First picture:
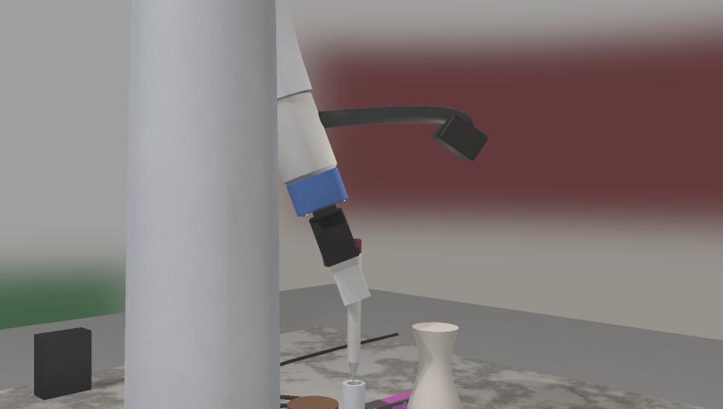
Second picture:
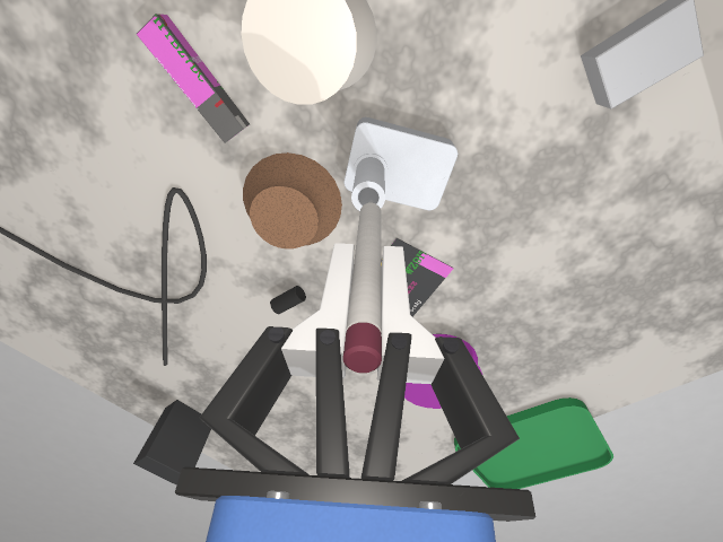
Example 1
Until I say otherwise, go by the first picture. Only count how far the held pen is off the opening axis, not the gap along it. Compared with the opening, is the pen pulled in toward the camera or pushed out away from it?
Pulled in
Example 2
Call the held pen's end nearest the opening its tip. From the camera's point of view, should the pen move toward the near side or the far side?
Toward the far side.
